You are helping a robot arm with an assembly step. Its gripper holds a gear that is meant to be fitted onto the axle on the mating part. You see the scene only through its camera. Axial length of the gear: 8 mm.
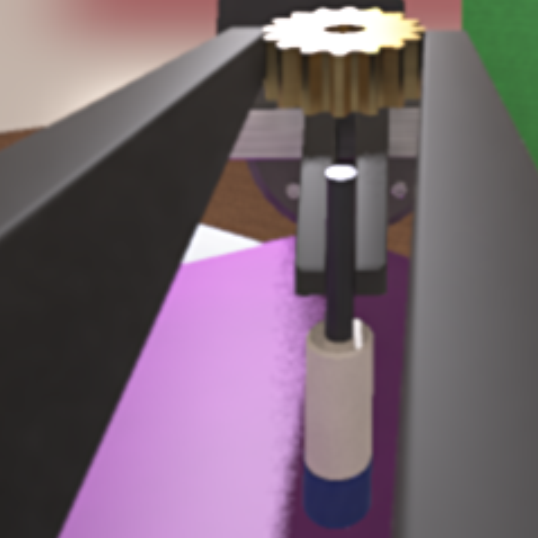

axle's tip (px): (341, 172)
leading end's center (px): (344, 87)
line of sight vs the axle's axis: 67°
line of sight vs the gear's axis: 71°
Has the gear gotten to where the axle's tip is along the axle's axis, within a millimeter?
no
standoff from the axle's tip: 26 mm
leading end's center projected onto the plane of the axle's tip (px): (342, 280)
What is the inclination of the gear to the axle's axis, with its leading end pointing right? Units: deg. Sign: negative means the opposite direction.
1
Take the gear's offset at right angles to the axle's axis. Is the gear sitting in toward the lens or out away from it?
in
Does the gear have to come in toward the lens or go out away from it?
out
